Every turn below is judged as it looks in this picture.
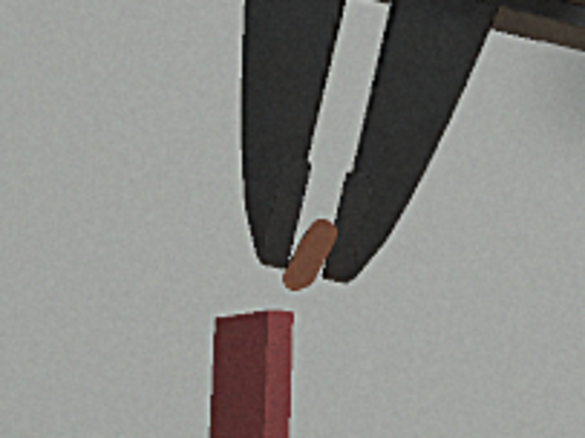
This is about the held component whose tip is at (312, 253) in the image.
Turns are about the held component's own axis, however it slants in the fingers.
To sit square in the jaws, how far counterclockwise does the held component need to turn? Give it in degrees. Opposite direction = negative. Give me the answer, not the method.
+13
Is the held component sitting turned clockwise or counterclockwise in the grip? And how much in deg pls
13° clockwise
